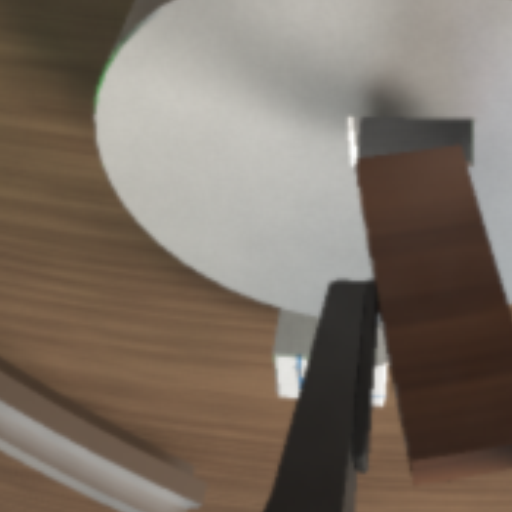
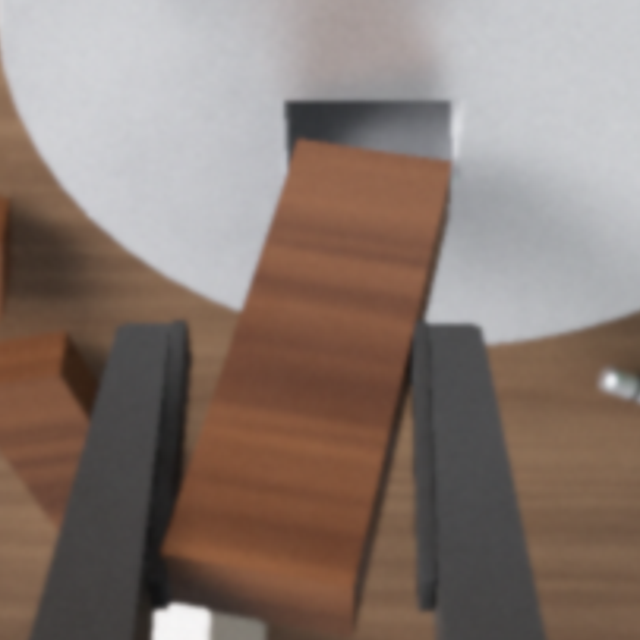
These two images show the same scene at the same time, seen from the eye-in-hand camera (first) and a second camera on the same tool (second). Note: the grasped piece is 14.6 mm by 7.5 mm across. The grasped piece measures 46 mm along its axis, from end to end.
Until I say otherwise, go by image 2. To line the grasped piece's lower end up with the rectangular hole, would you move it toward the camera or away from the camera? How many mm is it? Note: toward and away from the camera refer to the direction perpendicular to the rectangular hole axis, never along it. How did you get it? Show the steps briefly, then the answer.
Image 2: tip at [374, 179], rectangular hole at [371, 141]
Image 1: tip at [409, 169], rectangular hole at [412, 142]
Let g be the gap along the axis, d the offset away from image 2's camera, and s the offset to the right in image 2
s ≈ 0.3 mm
In image 2 it looks 3.5 mm out along the axis: 0.69 g + 0.72 d = 3.5
In image 1 it looks 3.8 mm out along the axis: 0.73 g - 0.68 d + 0.05 s = 3.8
Solving: g = 5.1 mm, d = -0.1 mm
Answer: 0.1 mm away
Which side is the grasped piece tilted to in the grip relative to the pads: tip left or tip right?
Right
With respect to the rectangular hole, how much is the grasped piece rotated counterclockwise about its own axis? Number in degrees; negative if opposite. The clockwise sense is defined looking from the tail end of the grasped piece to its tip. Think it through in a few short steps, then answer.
Across its tip, its midline runs from [299, 168] to [450, 189]
Matched to the rectangular hole, that would run from [299, 168] to [450, 189]
So it's rolled about 0°
Answer: 0
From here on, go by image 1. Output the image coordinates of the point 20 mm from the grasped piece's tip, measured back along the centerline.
[435, 283]
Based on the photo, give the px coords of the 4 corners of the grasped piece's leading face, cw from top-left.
[354, 158], [461, 144], [460, 179], [358, 192]
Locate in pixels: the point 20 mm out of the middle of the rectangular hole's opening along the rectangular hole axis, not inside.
[406, 252]
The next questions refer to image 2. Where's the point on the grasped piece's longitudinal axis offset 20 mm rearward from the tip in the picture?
[330, 338]
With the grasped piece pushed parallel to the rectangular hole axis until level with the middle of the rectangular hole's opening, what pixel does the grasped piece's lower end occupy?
[374, 141]
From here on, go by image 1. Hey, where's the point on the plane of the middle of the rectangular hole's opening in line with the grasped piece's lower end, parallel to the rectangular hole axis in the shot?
[410, 143]
